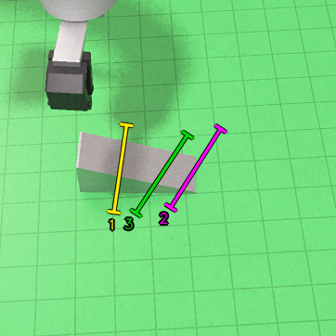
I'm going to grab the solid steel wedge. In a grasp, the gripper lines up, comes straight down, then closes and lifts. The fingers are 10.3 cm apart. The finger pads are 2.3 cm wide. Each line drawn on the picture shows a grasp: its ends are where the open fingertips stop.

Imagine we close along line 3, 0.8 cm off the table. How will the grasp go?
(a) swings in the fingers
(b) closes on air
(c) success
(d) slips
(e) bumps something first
d
